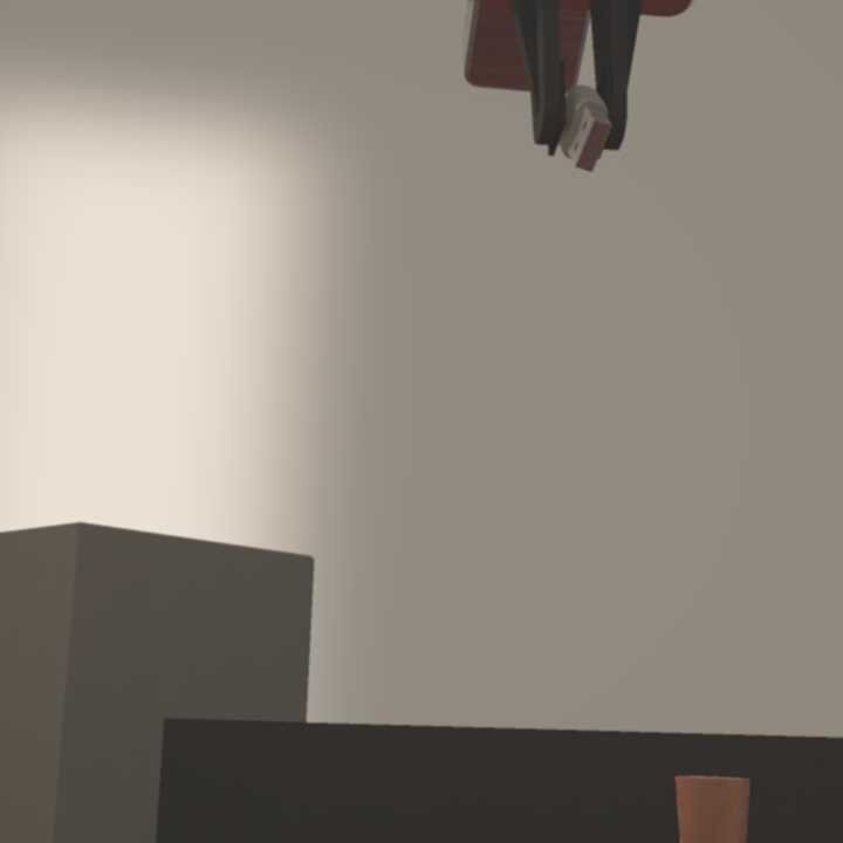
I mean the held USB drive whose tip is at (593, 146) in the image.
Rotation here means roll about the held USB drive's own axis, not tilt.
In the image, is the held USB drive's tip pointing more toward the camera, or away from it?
toward
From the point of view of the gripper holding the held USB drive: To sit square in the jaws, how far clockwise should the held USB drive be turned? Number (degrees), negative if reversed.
+14
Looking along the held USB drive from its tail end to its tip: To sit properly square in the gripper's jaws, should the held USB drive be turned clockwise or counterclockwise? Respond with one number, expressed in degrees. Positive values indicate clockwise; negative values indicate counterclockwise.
+14
